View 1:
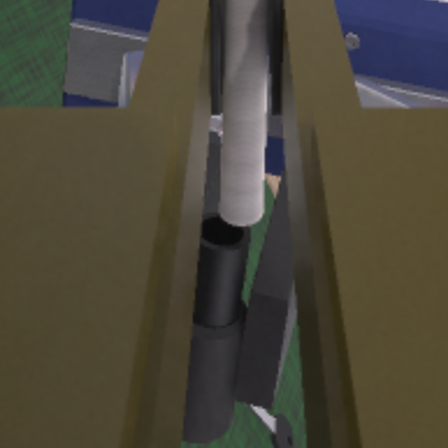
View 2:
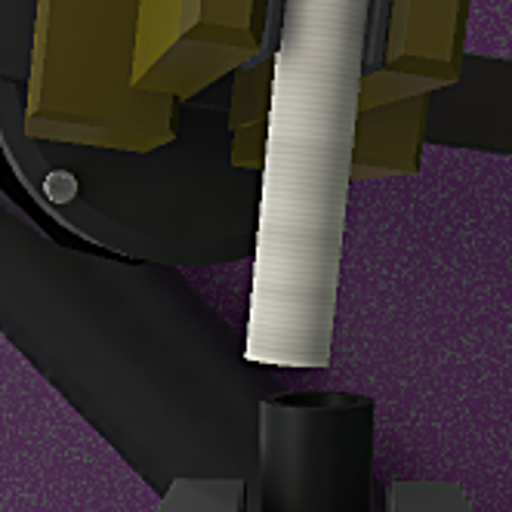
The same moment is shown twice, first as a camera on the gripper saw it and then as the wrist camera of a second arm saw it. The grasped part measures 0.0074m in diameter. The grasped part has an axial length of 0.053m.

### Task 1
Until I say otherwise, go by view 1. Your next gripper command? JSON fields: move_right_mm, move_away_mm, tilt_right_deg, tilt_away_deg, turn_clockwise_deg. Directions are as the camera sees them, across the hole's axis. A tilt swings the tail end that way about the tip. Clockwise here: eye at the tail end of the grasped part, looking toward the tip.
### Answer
{"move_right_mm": -2.9, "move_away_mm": -0.8, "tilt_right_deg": 6, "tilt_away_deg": 2, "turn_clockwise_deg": 0}

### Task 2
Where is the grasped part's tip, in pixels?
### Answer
(241, 211)

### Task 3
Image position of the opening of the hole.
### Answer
(221, 230)

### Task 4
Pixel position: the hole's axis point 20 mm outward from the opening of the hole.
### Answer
(236, 123)

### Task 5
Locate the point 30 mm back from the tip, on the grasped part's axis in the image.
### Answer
(245, 48)

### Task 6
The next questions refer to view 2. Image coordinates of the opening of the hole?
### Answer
(318, 399)

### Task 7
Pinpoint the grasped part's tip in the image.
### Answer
(286, 361)

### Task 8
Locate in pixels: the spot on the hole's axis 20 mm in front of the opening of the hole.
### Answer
(320, 172)

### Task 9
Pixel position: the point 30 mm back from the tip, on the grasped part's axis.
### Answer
(323, 13)

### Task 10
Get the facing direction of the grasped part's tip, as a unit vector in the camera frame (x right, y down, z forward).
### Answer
[-0.11, 0.98, 0.17]

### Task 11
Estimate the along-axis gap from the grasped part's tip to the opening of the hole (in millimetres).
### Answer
4 mm

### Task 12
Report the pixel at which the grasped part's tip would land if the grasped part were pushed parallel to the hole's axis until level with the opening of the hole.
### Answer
(286, 401)

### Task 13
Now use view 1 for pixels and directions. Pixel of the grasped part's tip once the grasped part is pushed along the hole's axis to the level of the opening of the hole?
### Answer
(238, 230)

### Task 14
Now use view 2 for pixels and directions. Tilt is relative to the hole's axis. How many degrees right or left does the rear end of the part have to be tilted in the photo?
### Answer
5.6° left.

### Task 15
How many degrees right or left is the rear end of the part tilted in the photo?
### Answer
5.6° right.
